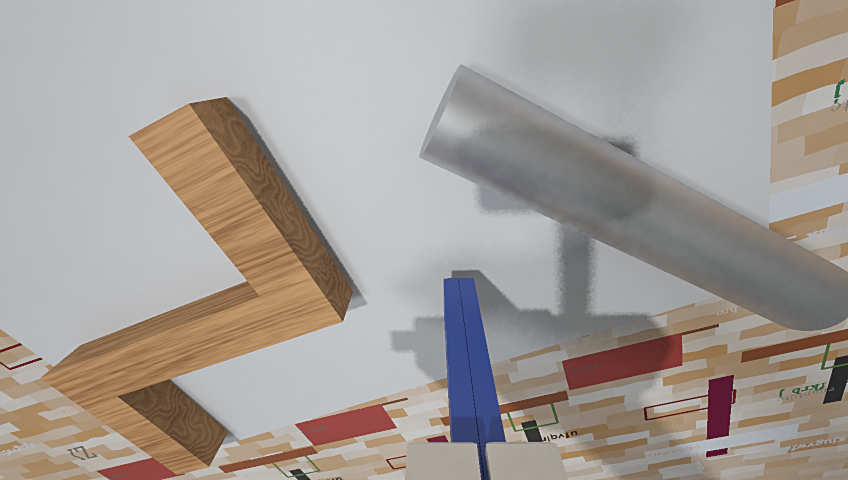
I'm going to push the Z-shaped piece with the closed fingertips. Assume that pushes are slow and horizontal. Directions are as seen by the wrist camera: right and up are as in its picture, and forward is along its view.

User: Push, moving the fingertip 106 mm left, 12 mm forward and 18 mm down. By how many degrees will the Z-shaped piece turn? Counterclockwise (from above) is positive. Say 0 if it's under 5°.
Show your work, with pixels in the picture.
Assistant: The push goes from (457, 290) to (238, 323).
In the picture, it goes mostly left.
The center of mass is at (195, 334).
The push's line passes through the center of mass.
Pushing left, through the center of mass, slides it with almost no turn.
Answer: 0

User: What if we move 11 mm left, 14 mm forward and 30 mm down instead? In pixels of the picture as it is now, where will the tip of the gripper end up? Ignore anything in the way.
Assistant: (433, 347)

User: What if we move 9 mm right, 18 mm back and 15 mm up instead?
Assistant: (485, 258)
